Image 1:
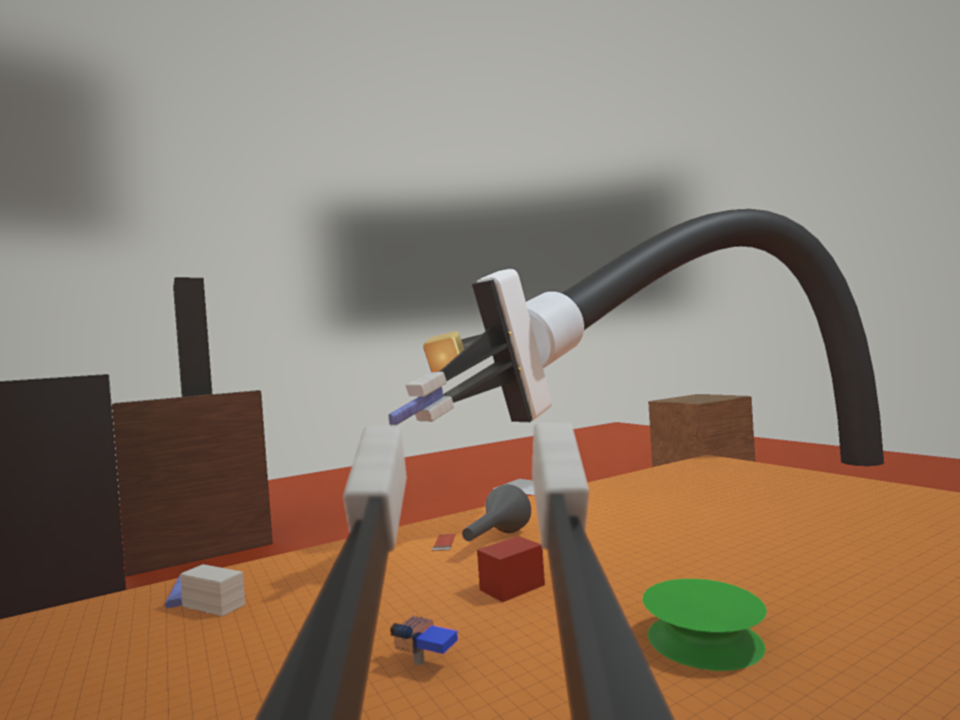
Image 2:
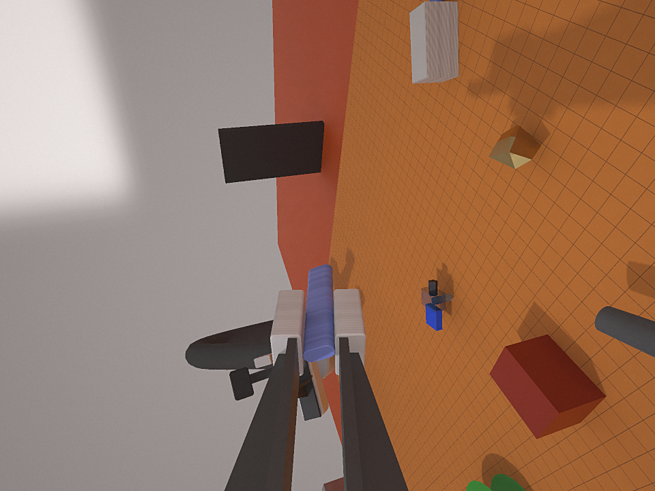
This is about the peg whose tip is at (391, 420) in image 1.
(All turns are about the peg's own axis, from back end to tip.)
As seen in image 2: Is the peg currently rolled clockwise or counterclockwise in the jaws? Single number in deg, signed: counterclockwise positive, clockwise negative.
19

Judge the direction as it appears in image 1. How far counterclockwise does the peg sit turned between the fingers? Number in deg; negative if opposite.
-19

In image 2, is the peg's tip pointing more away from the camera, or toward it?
Away

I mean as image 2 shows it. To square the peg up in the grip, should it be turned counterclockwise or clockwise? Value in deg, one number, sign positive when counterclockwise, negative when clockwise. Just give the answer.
-19
